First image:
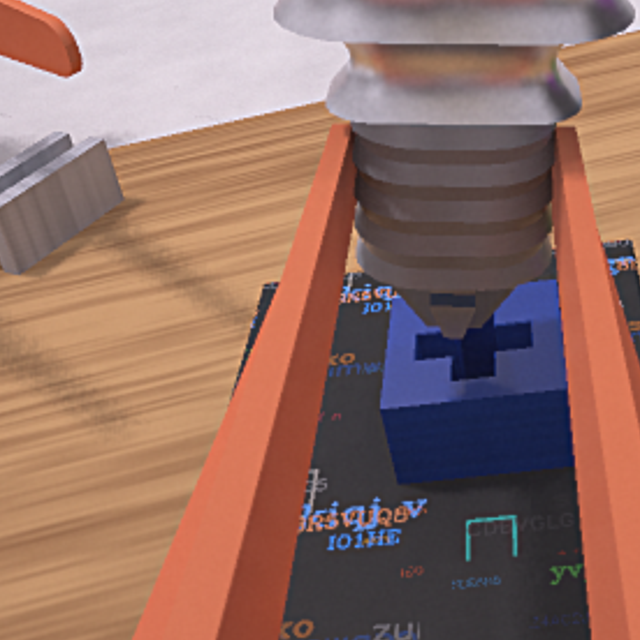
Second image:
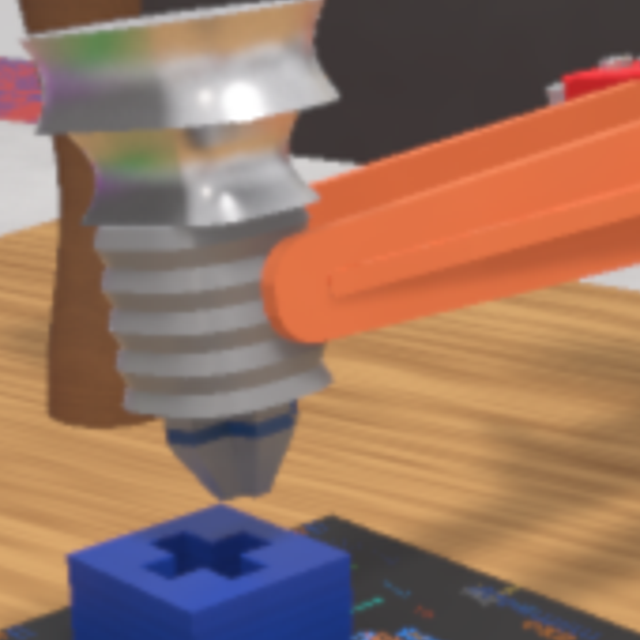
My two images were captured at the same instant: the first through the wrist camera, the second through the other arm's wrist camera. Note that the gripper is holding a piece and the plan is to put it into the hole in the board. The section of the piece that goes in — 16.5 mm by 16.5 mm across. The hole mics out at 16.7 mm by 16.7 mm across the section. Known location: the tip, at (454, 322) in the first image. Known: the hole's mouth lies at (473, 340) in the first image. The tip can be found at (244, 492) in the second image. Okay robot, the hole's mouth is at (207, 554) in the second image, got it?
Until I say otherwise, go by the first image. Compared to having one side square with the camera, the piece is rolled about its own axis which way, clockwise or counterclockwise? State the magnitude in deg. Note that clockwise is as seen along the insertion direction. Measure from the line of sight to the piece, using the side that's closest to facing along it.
clockwise, 1°
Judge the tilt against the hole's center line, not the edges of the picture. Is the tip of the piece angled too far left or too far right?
Too far left
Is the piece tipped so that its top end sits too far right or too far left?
right
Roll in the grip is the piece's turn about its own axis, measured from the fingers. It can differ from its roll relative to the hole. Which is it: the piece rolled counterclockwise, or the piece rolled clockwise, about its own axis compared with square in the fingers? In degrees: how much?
0°
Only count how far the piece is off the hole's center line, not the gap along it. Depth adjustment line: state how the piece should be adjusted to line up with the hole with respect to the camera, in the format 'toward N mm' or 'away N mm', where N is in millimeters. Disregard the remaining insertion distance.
away 4.8 mm
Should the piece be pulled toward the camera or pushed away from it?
pushed
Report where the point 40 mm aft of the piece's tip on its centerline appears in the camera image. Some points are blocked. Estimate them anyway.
(454, 53)
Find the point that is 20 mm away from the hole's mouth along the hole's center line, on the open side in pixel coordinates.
(451, 223)
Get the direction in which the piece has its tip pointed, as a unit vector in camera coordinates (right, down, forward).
[0.00, 0.90, 0.44]
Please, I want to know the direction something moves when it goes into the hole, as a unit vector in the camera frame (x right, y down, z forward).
[0.15, 0.88, 0.45]
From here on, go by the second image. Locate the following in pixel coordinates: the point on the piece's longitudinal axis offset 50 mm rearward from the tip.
(176, 79)
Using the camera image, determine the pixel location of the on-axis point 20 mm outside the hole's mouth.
(199, 401)
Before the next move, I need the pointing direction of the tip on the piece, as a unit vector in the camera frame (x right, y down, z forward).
[0.14, 0.92, 0.36]
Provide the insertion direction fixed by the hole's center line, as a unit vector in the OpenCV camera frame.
[0.02, 0.89, 0.45]
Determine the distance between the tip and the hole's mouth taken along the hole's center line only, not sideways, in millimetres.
7.3 mm
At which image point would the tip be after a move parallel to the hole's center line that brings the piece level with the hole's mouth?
(246, 546)
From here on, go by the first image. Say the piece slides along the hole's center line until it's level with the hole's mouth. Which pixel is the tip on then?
(462, 363)
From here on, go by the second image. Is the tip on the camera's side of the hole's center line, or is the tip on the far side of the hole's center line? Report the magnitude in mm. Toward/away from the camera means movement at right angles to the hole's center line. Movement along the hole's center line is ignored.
far side, 1.9 mm
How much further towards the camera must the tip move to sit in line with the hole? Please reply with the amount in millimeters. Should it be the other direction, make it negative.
+1.9
